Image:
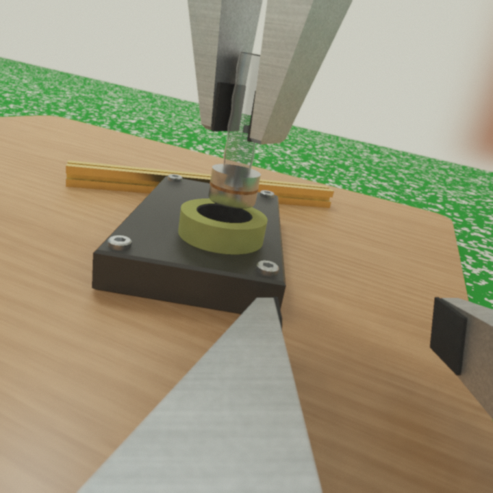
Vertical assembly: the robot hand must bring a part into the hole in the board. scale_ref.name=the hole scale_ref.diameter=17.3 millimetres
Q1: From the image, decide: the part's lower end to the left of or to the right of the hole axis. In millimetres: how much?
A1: 1.6 mm right
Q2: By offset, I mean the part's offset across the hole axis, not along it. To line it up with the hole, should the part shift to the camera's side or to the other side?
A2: the camera's side
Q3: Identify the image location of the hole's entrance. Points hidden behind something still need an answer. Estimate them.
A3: (224, 212)
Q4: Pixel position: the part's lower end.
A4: (231, 200)
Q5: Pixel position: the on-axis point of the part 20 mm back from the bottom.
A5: (241, 138)
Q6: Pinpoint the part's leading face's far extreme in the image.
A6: (232, 194)
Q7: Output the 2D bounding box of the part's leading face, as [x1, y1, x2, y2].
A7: [209, 193, 253, 208]
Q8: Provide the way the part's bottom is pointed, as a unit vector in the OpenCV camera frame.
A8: [-0.17, 0.91, 0.38]
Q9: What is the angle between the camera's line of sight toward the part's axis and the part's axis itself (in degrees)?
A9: 73
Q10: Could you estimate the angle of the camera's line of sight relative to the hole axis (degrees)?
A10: 71
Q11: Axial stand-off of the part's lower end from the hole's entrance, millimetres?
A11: 3.4 mm
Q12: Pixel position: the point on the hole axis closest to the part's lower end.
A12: (226, 202)
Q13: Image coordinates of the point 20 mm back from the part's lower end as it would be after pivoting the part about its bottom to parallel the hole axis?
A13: (241, 138)
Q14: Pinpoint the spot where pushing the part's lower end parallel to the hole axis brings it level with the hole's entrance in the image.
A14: (230, 210)
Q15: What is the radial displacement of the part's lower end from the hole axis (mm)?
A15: 3.5
